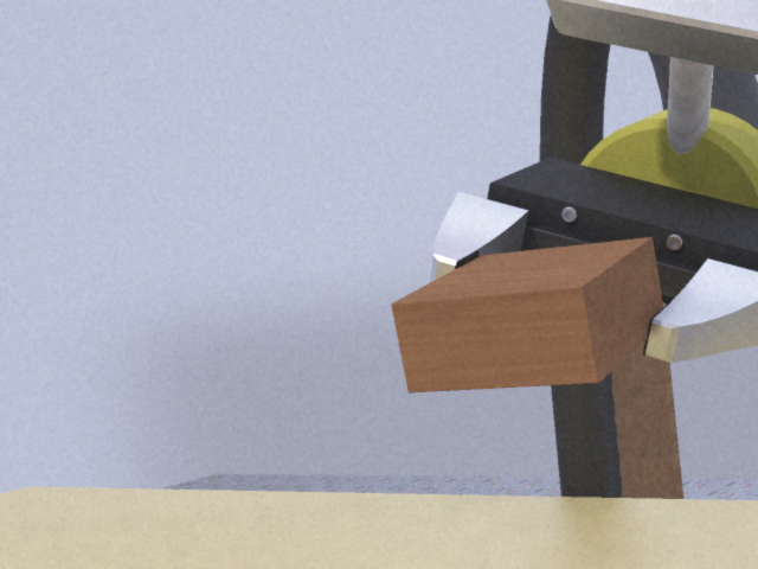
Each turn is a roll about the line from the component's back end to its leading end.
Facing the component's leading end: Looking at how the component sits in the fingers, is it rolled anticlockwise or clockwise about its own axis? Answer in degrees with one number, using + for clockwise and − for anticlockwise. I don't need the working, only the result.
-21.2
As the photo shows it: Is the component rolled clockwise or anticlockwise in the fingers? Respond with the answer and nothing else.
anticlockwise
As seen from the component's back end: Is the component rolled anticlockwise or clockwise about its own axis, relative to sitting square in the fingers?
clockwise
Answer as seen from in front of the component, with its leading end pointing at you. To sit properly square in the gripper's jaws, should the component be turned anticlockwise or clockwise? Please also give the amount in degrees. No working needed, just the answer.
clockwise, 21.2°
